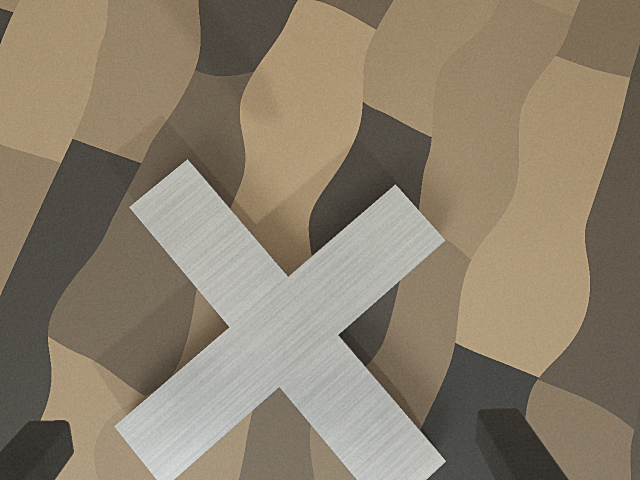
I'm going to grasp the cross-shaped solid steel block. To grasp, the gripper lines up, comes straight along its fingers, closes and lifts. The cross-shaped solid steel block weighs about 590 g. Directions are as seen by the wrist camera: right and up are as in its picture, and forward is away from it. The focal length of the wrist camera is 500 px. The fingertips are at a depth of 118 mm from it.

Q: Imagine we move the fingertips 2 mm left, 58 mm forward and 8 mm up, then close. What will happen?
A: It's held firmly, and lifts cleanly.

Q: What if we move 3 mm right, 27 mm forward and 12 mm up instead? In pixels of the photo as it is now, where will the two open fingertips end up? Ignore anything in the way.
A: [129, 357] and [458, 349]

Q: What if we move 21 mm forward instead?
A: [110, 407] and [452, 398]
